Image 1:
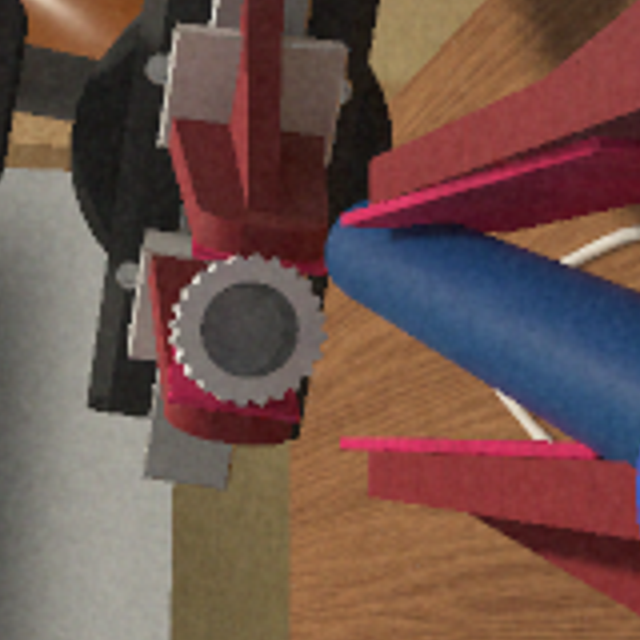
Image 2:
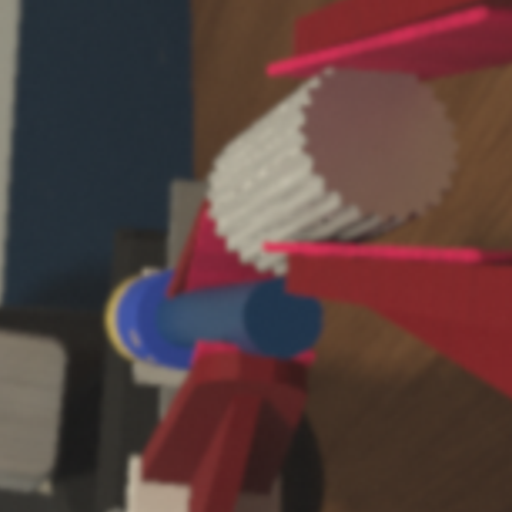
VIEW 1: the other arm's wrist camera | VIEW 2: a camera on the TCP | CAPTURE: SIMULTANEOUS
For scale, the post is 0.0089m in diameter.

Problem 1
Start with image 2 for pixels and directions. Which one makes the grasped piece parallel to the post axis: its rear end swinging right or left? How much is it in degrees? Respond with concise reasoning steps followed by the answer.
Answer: Leading end at (276,202)
10 mm back along its center line: (323,173)
If it were straight, that would be at (304,192)
The difference has a component of 21.1 px right
At about 11.08 px/mm, that's 21.1 / 11.08 = 1.9 mm
Its rear end leans asin(1.9 / 10) = 11° that way, so its leading end points left
So: 11° left

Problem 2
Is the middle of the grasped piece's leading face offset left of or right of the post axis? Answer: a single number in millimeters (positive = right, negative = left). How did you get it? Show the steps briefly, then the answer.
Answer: Leading end at (276,202), post at (283,317)
Gap along the axis ≈ 17.2 mm
Pushed straight on, it lands at (237,217)
Its miss has a component of 43.1 px left
Scale that way ≈ 9.04 px/mm
Offset = 43.1 / 9.04 = 4.8 mm
So: -4.8

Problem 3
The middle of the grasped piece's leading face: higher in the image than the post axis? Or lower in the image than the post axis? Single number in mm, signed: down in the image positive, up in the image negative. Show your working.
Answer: Leading end at (276,202), post at (283,317)
Gap along the axis ≈ 17.2 mm
Pushed straight on, it lands at (237,217)
Its miss has a component of 100.5 px up in the image
Scale that way ≈ 9.09 px/mm
Offset = 100.5 / 9.09 = 11.1 mm
So: -11.1

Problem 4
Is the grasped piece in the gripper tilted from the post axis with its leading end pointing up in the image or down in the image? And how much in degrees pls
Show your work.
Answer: Leading end at (276,202)
10 mm back along its center line: (323,173)
If it were straight, that would be at (304,192)
The difference has a component of 19.9 px up in the image
At about 11.05 px/mm, that's 19.9 / 11.05 = 1.8 mm
Its rear end leans asin(1.8 / 10) = 10° that way, so its leading end points down in the image
So: 10° down

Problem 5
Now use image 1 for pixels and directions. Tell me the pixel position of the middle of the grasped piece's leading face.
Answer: (249,330)

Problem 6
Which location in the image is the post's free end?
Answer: (378,251)

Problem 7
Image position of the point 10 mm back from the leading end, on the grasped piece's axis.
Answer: (243,330)

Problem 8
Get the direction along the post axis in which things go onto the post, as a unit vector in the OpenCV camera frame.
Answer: [0.03, 0.22, -0.97]

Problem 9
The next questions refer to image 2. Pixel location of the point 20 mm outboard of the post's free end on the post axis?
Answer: (337,316)

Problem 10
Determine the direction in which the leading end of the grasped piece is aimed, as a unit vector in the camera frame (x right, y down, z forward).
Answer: [-0.18, 0.29, 0.94]

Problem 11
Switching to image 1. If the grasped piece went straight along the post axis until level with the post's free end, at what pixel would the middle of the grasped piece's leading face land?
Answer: (296,372)

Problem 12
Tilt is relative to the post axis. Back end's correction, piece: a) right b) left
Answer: b

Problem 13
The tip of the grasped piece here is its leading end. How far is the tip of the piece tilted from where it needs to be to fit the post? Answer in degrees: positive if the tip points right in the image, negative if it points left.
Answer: -9°
